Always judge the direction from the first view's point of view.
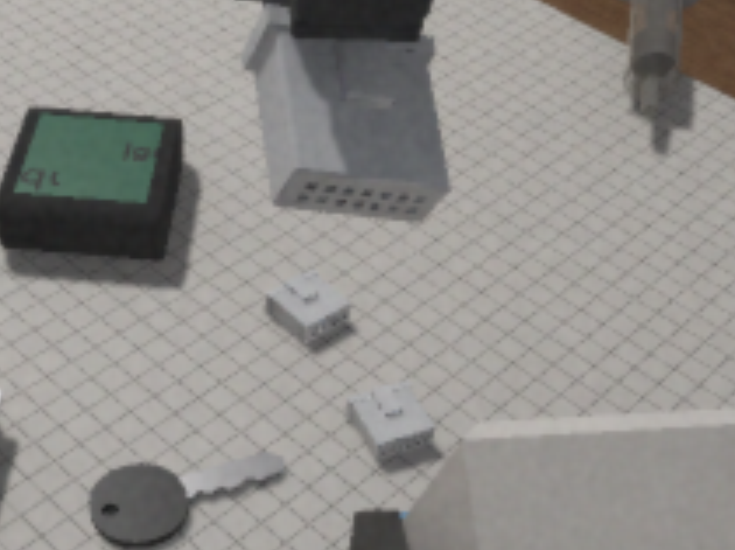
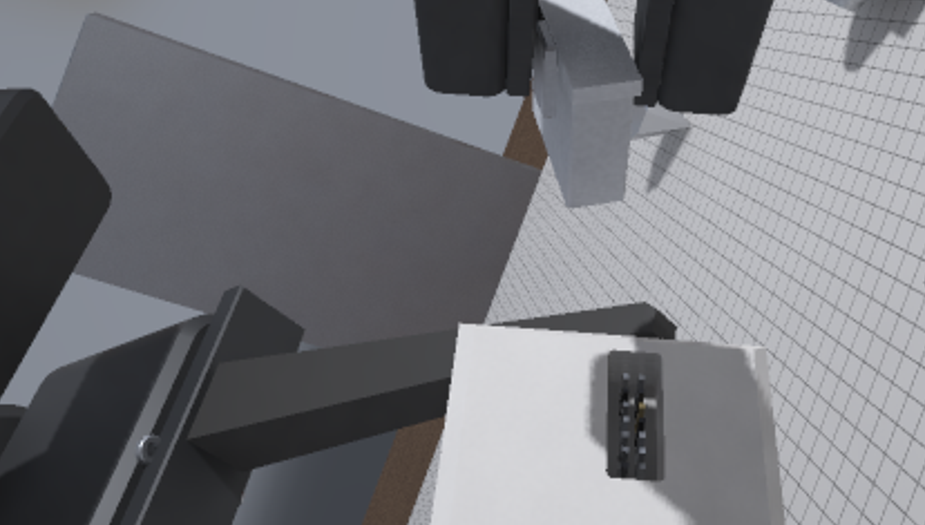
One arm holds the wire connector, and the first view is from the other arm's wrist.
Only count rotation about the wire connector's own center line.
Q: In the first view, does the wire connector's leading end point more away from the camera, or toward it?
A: toward

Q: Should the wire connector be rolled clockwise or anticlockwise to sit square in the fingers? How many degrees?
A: 17 degrees anticlockwise
